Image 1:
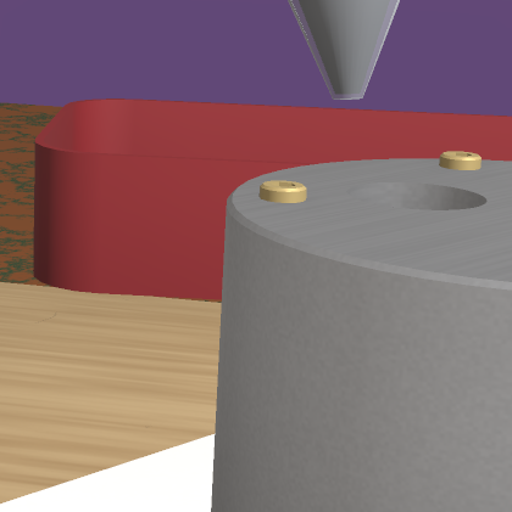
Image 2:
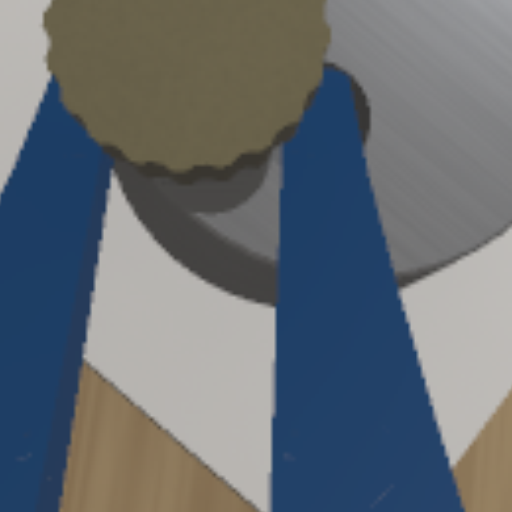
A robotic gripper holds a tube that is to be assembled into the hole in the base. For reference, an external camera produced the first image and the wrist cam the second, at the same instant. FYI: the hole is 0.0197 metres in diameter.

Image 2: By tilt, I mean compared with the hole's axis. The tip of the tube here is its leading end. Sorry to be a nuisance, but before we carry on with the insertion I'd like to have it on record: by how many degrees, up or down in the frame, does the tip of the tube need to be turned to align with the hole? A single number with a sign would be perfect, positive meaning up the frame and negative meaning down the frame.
-6°
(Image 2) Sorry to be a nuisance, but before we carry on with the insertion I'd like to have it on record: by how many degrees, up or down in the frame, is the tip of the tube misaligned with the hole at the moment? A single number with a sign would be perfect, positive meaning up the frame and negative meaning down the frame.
+6°
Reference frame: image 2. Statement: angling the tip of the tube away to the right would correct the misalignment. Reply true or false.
false
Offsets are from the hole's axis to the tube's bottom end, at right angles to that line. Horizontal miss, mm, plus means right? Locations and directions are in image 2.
-17.2 mm
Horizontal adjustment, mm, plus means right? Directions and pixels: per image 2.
17.2 mm
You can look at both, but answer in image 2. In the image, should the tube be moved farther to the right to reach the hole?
Yes
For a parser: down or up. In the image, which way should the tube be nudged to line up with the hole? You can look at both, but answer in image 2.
up
